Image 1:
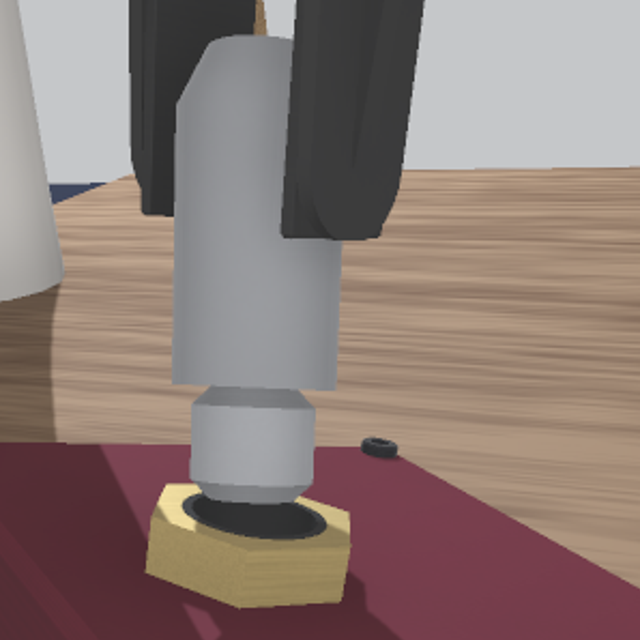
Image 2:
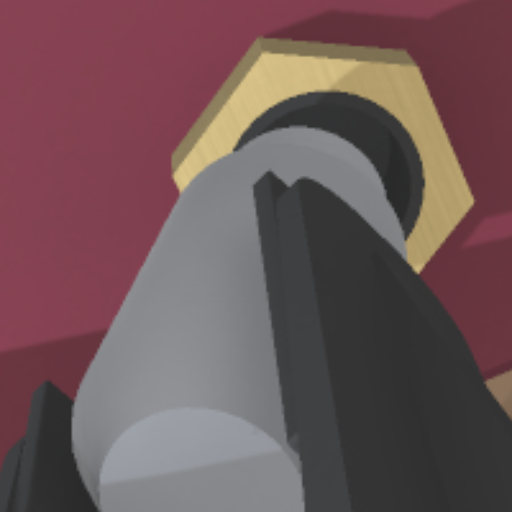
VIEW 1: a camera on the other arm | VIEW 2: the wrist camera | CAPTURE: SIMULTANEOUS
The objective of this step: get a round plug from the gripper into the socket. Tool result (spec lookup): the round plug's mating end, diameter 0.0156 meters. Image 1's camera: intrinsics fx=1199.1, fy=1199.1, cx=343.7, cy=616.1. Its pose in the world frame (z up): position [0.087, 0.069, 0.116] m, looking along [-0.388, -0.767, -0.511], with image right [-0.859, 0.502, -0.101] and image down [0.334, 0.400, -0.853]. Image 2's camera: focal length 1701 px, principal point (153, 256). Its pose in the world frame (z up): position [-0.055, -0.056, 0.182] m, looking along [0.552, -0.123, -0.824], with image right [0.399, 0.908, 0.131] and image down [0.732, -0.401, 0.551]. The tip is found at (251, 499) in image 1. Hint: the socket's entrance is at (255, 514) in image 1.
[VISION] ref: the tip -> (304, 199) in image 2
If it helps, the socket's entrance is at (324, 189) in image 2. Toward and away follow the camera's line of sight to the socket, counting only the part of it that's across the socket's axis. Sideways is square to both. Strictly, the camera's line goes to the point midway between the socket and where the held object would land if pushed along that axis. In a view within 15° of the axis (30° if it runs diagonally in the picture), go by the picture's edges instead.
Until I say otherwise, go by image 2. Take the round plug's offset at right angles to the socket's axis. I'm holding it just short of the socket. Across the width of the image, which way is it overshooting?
To the left.
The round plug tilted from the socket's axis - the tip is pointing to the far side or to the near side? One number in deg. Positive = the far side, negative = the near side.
-1
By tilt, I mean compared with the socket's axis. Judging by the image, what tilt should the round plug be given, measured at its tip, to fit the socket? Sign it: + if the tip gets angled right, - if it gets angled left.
-13°
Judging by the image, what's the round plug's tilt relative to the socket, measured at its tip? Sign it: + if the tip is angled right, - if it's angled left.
13°
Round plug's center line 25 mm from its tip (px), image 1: (257, 297)
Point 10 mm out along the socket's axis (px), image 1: (265, 437)
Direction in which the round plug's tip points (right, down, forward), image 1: [-0.04, 0.98, 0.19]
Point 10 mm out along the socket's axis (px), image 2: (335, 219)
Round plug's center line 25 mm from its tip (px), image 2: (265, 313)
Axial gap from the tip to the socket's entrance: 1.3 mm
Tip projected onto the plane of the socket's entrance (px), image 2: (303, 195)
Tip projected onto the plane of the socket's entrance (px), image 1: (249, 508)
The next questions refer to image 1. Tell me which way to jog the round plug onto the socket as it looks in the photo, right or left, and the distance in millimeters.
Right, 0.7 millimeters
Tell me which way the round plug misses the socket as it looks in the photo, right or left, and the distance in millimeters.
Left, 0.7 millimeters
